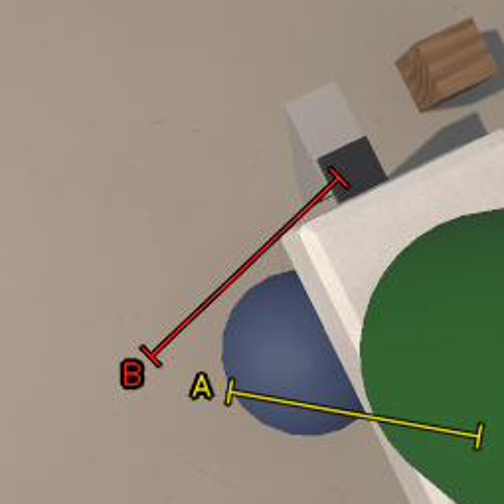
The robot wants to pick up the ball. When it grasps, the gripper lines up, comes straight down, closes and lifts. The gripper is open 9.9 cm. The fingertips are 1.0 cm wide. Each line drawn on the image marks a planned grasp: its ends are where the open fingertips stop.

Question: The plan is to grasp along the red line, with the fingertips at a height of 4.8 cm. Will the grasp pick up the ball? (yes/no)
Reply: no
